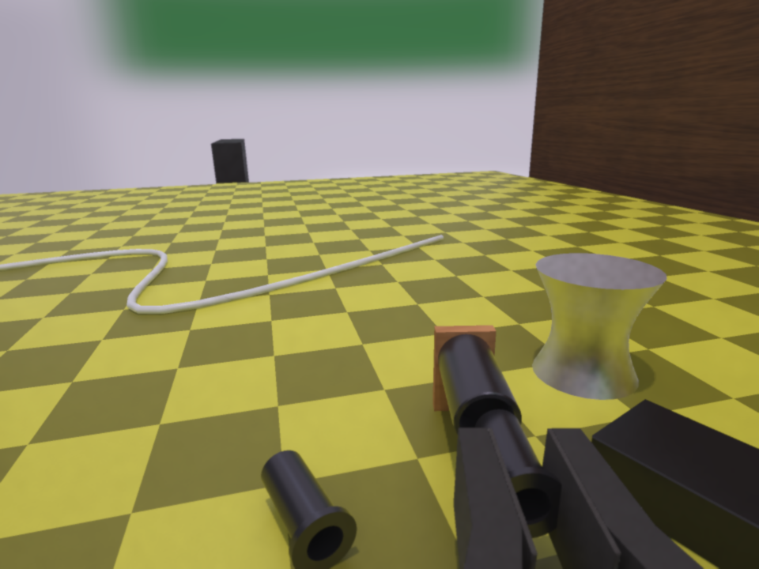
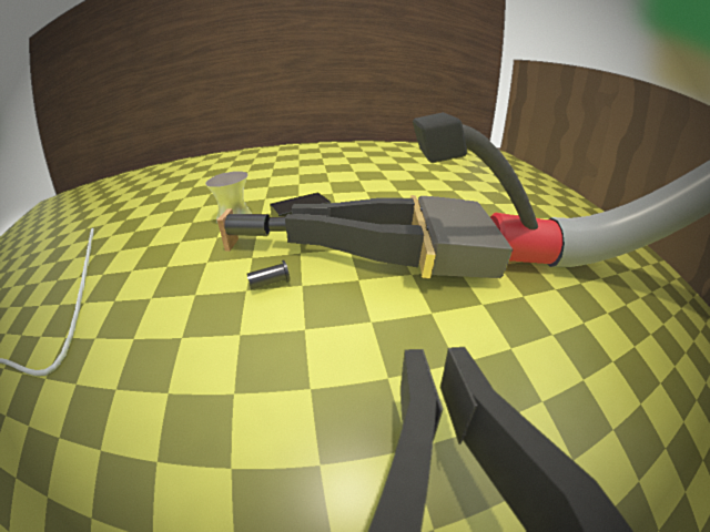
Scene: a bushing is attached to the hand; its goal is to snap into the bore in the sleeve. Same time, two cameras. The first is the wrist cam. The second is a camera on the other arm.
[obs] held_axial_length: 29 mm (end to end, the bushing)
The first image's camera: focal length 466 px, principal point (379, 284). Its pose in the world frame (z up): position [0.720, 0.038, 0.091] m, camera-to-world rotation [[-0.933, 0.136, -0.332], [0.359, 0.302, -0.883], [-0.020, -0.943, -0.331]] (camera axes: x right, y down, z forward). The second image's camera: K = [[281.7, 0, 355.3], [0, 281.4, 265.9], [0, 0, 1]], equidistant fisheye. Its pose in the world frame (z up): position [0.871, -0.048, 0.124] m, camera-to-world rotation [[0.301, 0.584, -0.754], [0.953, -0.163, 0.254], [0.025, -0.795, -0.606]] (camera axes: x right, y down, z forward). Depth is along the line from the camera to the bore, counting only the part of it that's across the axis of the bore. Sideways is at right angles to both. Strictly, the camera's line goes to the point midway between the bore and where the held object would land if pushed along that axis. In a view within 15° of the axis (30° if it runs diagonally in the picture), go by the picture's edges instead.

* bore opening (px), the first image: (487, 422)
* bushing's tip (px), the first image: (497, 429)
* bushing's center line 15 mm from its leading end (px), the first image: (511, 464)
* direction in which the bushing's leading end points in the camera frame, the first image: [0.01, -0.27, 0.96]
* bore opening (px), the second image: (267, 225)
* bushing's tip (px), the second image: (271, 224)
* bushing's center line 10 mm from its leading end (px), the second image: (282, 224)
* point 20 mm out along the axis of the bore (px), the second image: (289, 225)
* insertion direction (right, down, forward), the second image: [-1.00, -0.06, 0.03]
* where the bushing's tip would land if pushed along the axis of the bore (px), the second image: (268, 224)
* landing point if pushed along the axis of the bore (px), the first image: (494, 423)
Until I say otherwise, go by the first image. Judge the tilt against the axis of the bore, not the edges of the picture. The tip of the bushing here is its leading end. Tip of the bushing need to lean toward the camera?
Yes
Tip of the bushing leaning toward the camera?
No
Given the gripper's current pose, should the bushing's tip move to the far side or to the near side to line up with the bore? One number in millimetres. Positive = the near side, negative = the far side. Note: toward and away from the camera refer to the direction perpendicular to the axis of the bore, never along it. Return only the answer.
1
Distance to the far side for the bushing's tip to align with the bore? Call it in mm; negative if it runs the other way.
-1
